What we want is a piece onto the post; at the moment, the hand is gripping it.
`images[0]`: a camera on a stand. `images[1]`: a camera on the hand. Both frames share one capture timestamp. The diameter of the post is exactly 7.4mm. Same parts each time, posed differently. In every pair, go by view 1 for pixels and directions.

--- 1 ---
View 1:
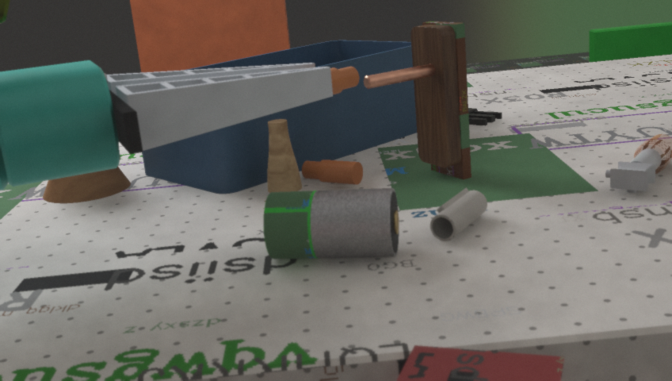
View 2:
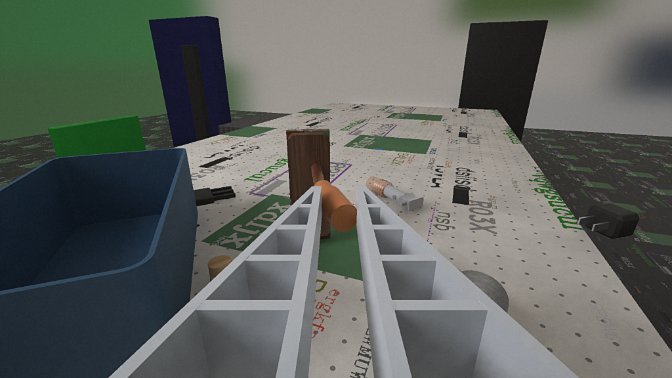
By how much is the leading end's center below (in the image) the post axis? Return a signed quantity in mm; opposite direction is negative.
-4.8
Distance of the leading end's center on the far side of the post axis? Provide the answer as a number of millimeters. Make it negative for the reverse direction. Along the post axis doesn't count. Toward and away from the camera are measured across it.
-0.7
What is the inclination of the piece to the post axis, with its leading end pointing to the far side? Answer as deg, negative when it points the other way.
10.8

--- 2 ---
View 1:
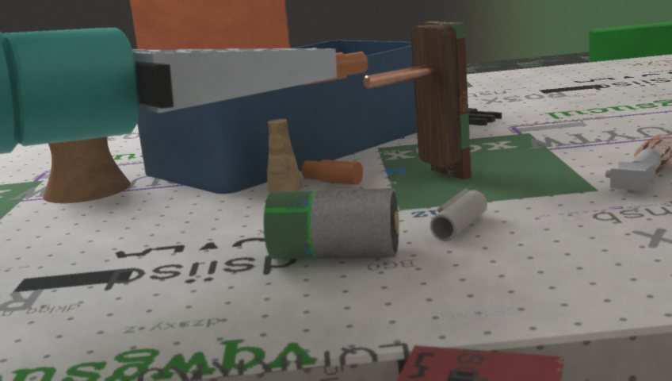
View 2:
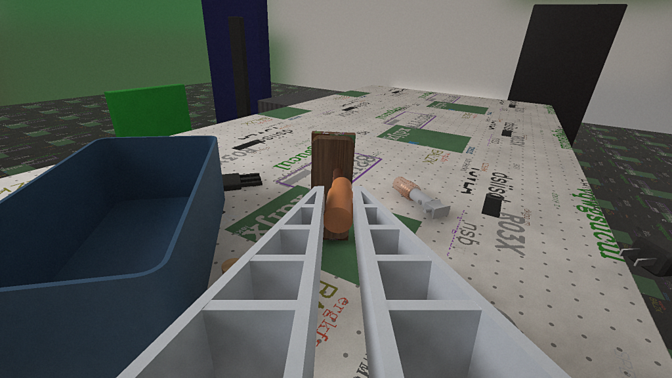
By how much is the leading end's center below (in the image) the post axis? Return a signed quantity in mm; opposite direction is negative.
-11.8
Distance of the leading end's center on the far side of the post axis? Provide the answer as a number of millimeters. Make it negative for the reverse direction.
-3.5
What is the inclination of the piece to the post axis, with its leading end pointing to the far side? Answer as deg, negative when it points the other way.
-3.7

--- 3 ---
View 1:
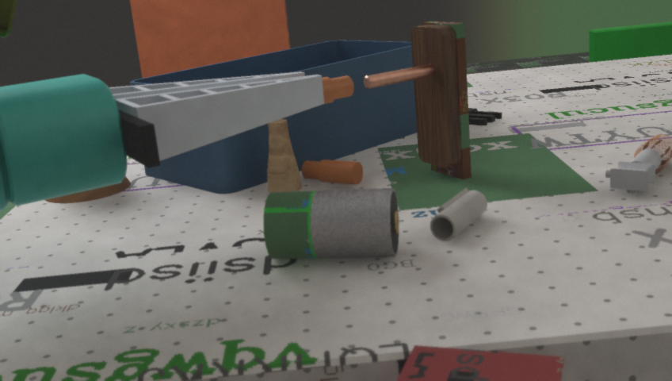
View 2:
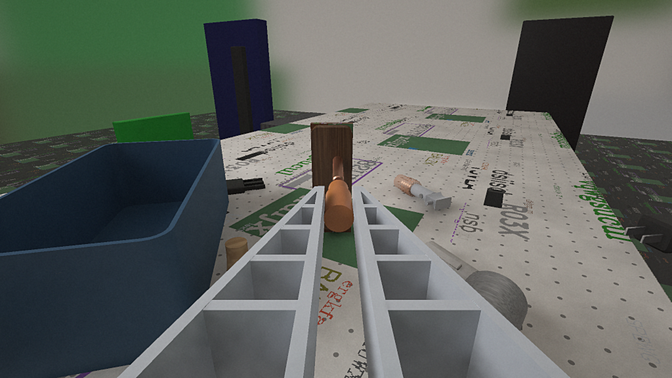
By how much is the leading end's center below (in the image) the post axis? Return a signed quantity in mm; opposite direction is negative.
0.0
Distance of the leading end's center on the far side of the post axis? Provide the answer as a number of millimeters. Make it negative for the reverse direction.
0.0
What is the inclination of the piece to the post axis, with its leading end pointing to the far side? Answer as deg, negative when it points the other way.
0.0

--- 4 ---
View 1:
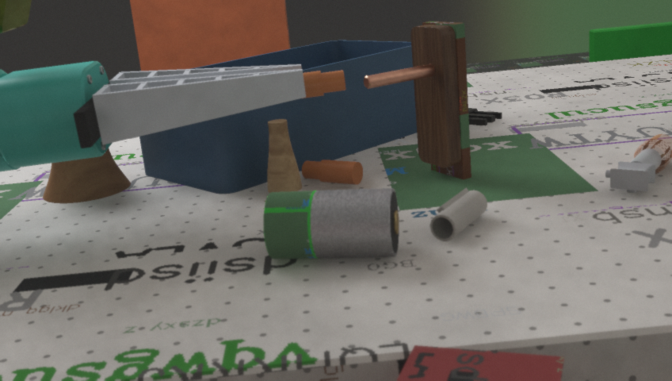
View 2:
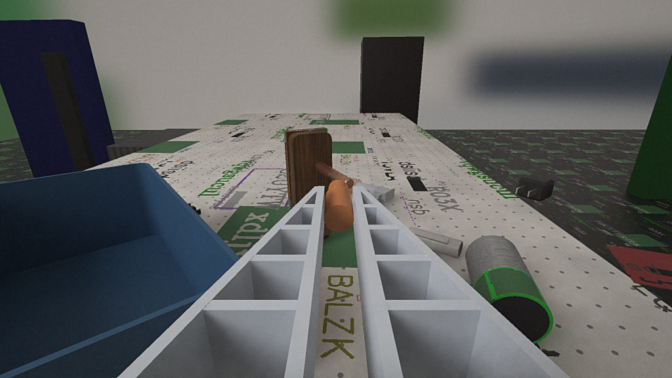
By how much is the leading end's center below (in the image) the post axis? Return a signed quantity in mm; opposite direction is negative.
-3.7
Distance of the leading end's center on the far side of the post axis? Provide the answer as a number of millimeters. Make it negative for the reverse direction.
11.2
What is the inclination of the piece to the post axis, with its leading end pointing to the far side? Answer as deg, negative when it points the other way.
-26.3

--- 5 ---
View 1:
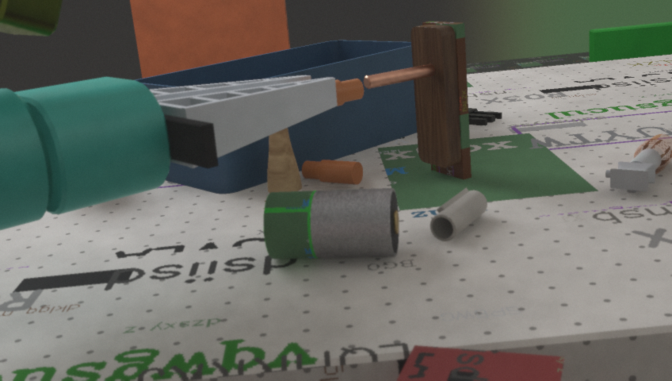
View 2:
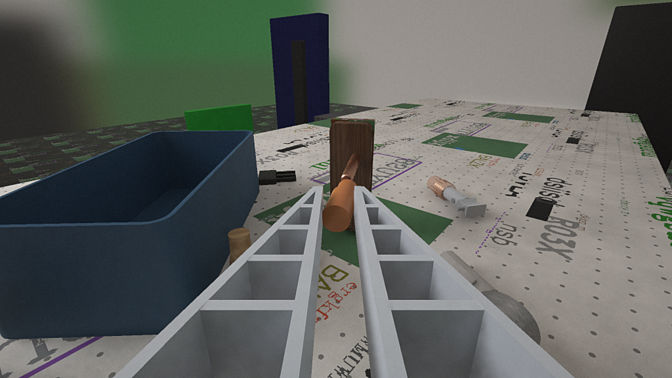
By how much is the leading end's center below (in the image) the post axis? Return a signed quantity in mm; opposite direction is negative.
2.6
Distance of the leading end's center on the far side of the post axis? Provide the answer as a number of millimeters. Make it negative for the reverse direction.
-1.6
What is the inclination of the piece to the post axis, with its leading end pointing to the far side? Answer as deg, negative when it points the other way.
0.0
